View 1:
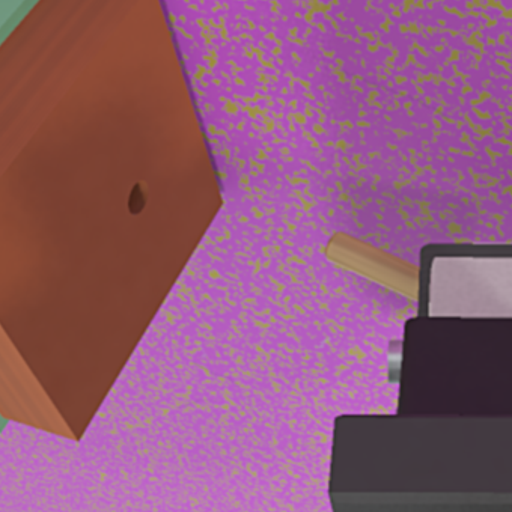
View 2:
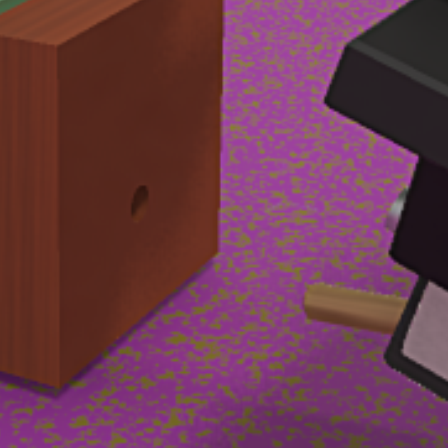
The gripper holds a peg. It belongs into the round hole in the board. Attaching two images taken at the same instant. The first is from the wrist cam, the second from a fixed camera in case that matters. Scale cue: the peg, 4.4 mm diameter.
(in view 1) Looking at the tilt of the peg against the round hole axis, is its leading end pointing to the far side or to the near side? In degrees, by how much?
near side, 2 degrees
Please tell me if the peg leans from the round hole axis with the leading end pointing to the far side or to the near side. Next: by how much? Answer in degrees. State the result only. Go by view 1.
near side, 2 degrees
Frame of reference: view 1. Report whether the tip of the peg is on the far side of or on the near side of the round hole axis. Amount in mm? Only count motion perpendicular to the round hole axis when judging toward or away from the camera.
far side, 7.4 mm
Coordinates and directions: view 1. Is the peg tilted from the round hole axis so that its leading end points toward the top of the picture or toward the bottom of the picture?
up
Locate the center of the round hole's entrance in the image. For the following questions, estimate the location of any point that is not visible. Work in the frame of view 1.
(138, 197)
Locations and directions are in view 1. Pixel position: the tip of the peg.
(330, 243)
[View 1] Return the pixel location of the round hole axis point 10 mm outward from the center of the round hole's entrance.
(205, 215)
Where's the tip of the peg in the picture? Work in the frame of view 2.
(309, 300)
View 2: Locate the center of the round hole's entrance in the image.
(139, 203)
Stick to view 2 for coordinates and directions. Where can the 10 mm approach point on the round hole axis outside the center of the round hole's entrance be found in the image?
(212, 220)
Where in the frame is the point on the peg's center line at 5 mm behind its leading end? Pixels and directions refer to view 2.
(348, 307)
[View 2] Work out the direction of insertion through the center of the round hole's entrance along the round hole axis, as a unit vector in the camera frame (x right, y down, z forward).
[-0.83, -0.15, 0.54]
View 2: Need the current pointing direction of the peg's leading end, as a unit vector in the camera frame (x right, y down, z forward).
[-0.75, -0.06, 0.66]
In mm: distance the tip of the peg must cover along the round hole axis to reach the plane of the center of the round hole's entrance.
25.3 mm
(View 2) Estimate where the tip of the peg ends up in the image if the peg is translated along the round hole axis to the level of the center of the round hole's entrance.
(117, 253)
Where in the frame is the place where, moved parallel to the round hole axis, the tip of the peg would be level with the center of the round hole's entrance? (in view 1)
(165, 200)
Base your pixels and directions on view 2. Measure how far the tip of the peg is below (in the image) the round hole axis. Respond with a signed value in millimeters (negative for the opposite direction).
6.7
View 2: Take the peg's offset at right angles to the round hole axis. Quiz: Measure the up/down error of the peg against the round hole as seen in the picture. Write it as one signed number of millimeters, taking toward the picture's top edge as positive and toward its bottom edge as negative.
-6.7 mm
